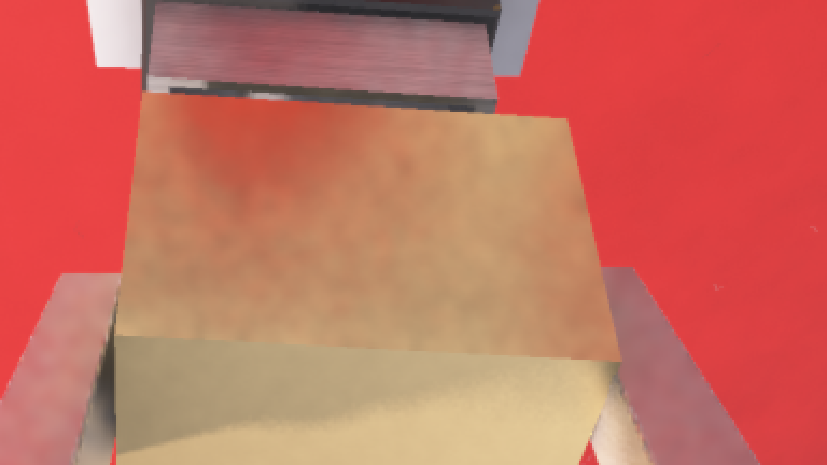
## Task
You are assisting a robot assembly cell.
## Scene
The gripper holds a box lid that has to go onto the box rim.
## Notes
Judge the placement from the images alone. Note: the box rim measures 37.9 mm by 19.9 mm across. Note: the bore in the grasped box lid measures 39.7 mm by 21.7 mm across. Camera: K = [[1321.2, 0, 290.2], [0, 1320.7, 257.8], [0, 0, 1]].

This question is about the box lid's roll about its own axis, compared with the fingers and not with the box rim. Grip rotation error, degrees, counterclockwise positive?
-6°

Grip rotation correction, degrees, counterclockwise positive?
+6°

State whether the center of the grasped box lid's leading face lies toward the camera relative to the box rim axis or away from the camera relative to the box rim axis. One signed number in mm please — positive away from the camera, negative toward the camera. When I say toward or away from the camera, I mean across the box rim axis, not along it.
-1.9

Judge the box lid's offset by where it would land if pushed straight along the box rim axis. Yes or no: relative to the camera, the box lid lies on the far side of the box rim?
No

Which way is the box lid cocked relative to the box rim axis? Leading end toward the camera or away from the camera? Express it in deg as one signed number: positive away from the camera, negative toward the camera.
0

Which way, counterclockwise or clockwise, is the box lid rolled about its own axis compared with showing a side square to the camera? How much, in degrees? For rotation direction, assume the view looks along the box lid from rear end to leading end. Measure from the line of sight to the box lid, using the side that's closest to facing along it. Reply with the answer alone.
Clockwise, 8 deg

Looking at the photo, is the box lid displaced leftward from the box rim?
No

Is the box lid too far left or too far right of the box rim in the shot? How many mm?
Right, 2.9 mm

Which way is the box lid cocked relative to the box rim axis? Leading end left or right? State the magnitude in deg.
0 deg
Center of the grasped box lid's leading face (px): (342,193)
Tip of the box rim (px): (315,156)
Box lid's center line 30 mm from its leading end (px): (352,418)
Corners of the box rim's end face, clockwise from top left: (147,76), (498,99), (464,227), (146,208)
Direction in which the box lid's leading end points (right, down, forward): [0.00, -0.72, 0.69]
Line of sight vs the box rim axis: 42 deg
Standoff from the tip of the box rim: 8.1 mm
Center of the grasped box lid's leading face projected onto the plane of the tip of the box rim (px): (340,142)
